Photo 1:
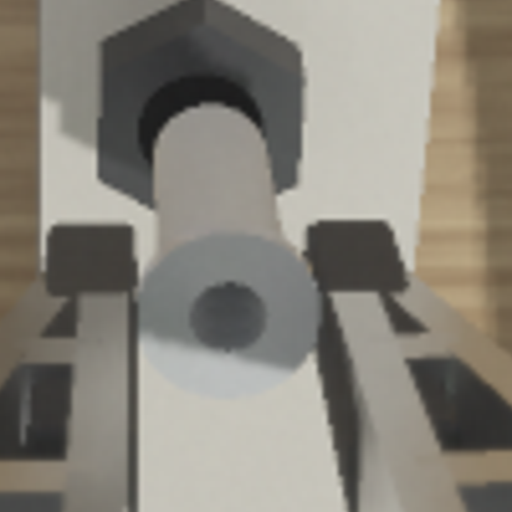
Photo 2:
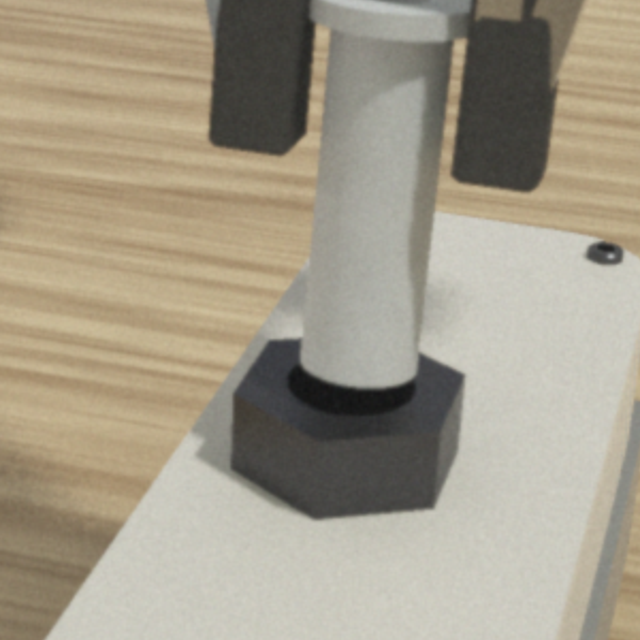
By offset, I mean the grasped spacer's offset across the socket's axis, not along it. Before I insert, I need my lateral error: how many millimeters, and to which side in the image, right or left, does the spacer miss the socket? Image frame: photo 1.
0.7 mm, right

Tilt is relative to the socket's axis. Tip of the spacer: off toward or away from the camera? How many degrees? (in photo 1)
Away, 6°

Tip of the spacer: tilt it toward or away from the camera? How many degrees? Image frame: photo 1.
Toward, 6°

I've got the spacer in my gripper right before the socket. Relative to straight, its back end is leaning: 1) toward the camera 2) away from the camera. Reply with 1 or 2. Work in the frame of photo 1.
1

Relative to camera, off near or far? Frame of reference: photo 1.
Far

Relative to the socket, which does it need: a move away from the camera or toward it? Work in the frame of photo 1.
toward

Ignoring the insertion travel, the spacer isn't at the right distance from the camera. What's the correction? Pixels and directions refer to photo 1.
Bring it closer to the camera.
